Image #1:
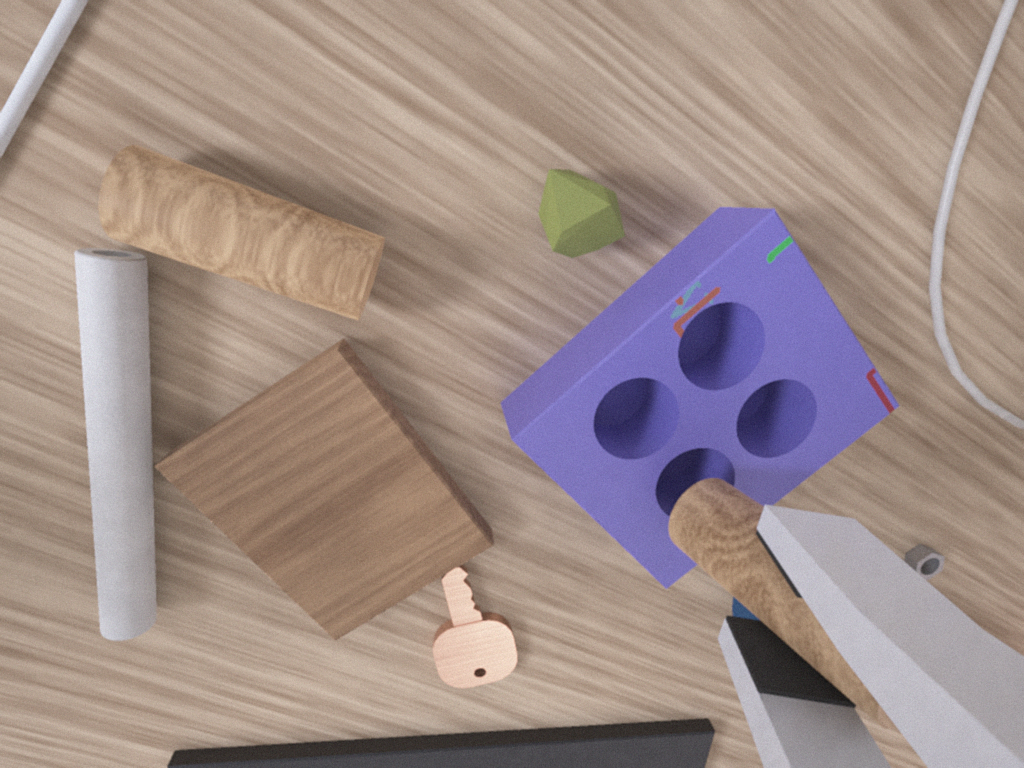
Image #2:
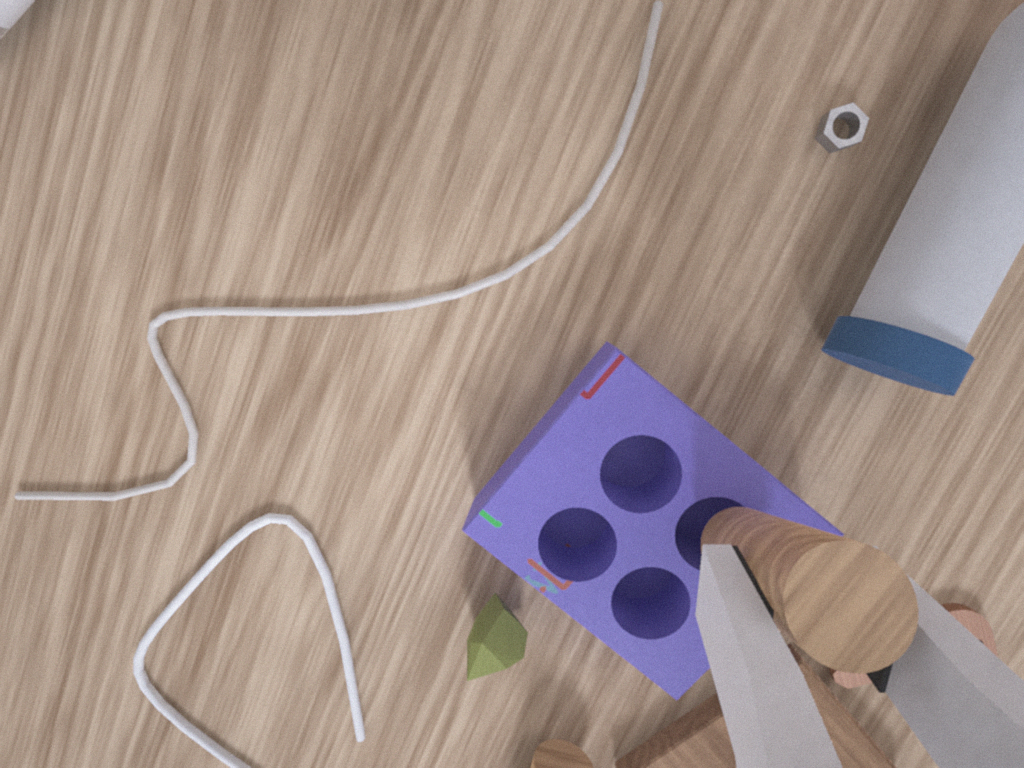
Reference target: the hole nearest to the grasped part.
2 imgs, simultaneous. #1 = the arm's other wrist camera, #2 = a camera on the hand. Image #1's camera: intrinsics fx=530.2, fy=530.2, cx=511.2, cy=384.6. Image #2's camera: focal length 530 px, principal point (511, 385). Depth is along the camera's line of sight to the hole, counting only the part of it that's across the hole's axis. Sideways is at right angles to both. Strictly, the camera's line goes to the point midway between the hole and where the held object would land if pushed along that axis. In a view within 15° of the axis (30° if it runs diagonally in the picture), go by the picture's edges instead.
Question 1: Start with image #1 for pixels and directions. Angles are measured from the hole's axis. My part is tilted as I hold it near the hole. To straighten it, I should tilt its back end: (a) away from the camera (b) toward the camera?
b

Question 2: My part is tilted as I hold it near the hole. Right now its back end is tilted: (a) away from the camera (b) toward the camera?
a

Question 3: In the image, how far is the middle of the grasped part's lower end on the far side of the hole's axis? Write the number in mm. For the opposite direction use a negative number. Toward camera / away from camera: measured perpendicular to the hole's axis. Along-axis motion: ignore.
2.6

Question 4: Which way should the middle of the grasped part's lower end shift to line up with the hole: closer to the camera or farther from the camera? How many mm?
Closer, 2.6 mm

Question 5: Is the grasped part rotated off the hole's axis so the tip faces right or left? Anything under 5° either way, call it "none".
Left

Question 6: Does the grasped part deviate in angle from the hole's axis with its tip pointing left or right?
Left
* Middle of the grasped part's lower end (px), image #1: (701, 514)
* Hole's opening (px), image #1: (695, 485)
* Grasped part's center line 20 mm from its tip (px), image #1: (770, 566)
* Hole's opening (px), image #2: (715, 535)
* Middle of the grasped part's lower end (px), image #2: (741, 547)
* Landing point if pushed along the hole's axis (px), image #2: (733, 536)
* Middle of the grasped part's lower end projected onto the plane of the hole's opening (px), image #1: (690, 500)

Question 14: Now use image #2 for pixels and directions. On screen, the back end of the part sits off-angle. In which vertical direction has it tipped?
Up

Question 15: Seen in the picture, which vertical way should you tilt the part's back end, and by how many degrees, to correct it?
Down, 16°
